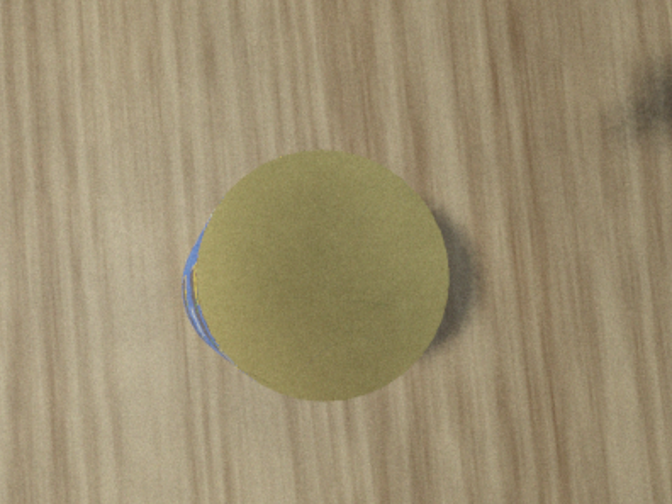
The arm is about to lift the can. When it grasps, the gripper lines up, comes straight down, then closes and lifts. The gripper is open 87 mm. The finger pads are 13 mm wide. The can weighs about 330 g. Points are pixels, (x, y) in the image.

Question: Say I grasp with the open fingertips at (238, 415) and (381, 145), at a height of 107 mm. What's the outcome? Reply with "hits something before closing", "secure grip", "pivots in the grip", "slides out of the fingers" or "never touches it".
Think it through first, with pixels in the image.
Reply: Way in: clear.
The fingers overlap it by 15 mm from their tips.
Width at the pads: 65 mm
Once gripped, the pads press on it head-on.
Weight: about 330 g
Center of mass: (281, 282), 1 mm horizontally from the middle of where it's gripped
The pads can hold that.
Answer: secure grip
